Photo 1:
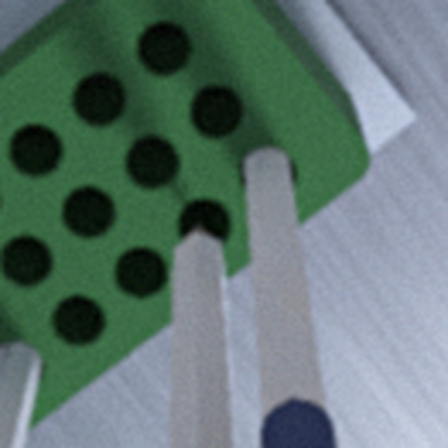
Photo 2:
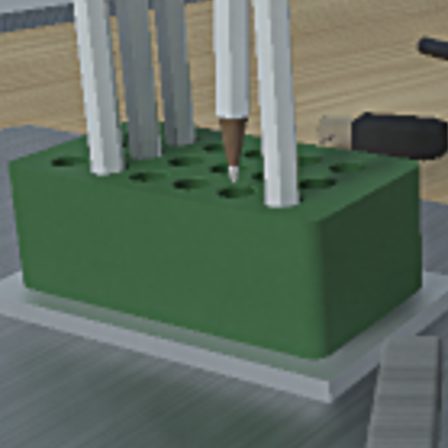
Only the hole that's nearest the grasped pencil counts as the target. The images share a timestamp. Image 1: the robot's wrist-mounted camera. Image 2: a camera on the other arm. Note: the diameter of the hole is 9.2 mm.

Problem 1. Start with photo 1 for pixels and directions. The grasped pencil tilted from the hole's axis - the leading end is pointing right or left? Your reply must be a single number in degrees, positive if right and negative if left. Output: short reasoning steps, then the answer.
Leading end at (198, 229)
50 mm back along its center line: (200, 319)
If it were straight, that would be at (196, 338)
The difference has a component of 3.6 px right
At about 7.01 px/mm, that's 3.6 / 7.01 = 0.5 mm
Its back end leans asin(0.5 / 50) = 1° that way, so its leading end points left
So: -1

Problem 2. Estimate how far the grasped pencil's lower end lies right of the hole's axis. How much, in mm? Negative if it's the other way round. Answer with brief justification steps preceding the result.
Leading end at (198, 229), hole at (203, 224)
Gap along the axis ≈ 2.1 mm
Pushed straight in, it lands at (198, 226)
Its miss has a component of 5.2 px left
Scale that way ≈ 5.88 px/mm
Offset = 5.2 / 5.88 = 0.9 mm
So: -0.9

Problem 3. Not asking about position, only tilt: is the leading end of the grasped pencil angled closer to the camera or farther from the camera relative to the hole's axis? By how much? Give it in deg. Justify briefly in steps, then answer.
Leading end at (198, 229)
50 mm back along its center line: (200, 319)
If it were straight, that would be at (196, 338)
The difference has a component of 18.4 px closer to the camera
At about 6.57 px/mm, that's 18.4 / 6.57 = 2.8 mm
Its back end leans asin(2.8 / 50) = 3° that way, so its leading end points farther from the camera
So: Farther, 3 degrees
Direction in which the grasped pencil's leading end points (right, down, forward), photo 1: [-0.01, -0.22, 0.98]
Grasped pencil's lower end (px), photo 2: (233, 182)
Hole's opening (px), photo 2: (236, 191)
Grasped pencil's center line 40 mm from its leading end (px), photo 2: (232, 21)
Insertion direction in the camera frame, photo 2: [0.01, 0.95, 0.30]
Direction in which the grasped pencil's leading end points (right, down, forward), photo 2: [-0.05, 0.96, 0.28]
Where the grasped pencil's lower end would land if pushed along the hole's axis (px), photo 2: (234, 190)
